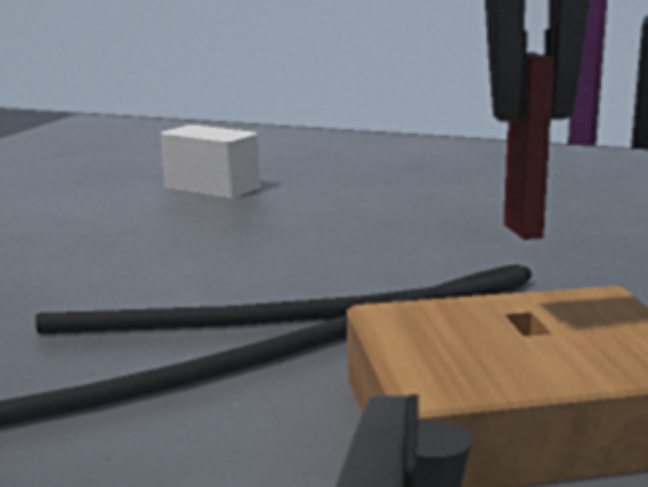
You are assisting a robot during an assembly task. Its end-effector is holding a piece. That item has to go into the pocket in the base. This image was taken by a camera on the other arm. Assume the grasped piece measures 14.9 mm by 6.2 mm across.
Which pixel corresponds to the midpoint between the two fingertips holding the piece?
(533, 120)
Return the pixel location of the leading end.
(523, 232)
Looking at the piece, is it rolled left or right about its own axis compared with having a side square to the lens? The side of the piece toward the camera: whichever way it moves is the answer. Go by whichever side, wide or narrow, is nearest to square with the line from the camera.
right
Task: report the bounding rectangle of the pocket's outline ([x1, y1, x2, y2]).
[503, 312, 552, 336]
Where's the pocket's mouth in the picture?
(527, 323)
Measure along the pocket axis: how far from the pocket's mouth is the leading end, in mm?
24.7 mm
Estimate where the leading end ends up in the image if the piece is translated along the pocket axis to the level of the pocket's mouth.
(518, 314)
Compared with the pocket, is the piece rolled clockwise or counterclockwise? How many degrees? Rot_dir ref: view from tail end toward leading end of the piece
counterclockwise, 4°
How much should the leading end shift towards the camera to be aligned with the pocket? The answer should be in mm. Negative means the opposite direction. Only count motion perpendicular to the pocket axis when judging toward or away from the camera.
7.2
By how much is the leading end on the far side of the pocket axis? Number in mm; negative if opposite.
7.2
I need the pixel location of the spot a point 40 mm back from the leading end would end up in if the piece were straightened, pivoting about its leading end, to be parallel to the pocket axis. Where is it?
(530, 87)
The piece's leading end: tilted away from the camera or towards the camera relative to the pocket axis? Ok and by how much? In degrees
0°
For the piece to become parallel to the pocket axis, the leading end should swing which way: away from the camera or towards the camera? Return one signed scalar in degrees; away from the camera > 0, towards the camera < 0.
0
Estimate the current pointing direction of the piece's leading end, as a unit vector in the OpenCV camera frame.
[-0.02, 0.93, 0.38]
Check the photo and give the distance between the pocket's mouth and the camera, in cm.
28.7 cm
